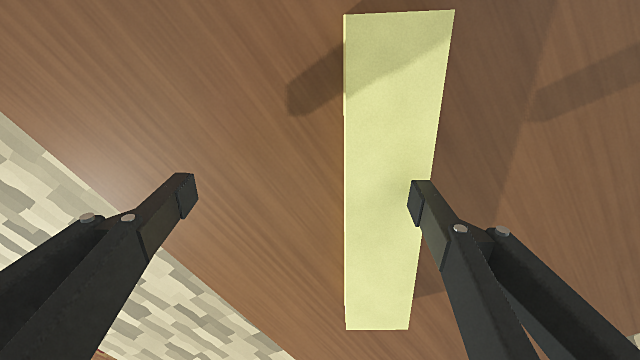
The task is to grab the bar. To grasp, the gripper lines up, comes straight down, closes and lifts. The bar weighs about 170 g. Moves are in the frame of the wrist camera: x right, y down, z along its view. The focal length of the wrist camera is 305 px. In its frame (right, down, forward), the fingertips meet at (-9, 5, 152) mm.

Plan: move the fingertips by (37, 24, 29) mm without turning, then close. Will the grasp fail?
No

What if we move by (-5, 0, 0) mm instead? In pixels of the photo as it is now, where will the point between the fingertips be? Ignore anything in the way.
(292, 189)

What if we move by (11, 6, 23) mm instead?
(324, 198)
